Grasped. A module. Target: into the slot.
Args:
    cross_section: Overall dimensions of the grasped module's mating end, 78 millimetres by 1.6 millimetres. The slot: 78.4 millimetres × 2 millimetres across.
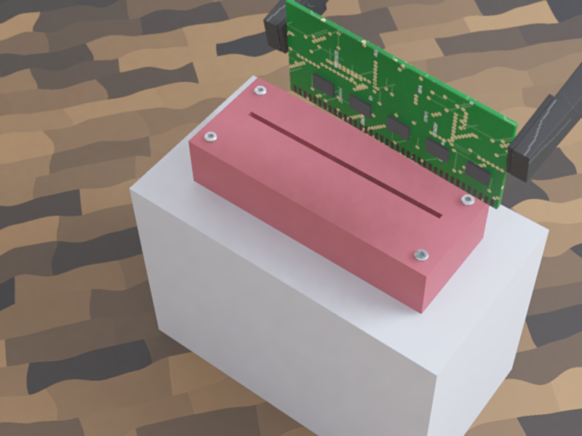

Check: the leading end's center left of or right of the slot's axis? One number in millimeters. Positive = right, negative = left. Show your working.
Leading end at (390, 146), slot at (341, 162)
Gap along the axis ≈ 22.4 mm
Pushed straight in, it lands at (387, 192)
Its miss has a component of 47.3 px right
Scale that way ≈ 3.03 px/mm
Offset = 47.3 / 3.03 = 15.6 mm
Answer: 15.6
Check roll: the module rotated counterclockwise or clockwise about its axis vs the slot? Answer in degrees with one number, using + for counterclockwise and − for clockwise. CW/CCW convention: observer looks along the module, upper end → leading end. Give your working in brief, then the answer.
Across its leading end, its midline runs from (296, 91) to (493, 205)
Matched to the slot, that would run from (294, 92) to (494, 203)
So it's rolled about 1° clockwise
Answer: -1
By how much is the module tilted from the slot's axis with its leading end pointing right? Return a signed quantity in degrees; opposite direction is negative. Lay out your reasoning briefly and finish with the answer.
Leading end at (390, 146)
30 mm back along its center line: (394, 83)
If it were straight, that would be at (396, 76)
The difference has a component of 1.0 px left
At about 3.48 px/mm, that's 1.0 / 3.48 = 0.3 mm
Its upper end leans asin(0.3 / 30) = 1° that way, so its leading end points right
Answer: 1
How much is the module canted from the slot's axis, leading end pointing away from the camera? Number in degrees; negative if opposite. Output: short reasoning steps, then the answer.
If it were straight, the module would be seen about 43° from end-on
It's seen about 37° from end-on
Its upper end leans 43 - 37 = 6° closer to the camera, so its leading end points farther from the camera
Answer: 6
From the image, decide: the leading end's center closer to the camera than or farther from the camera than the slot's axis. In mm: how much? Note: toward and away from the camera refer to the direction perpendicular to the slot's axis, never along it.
Closer, 12.0 mm
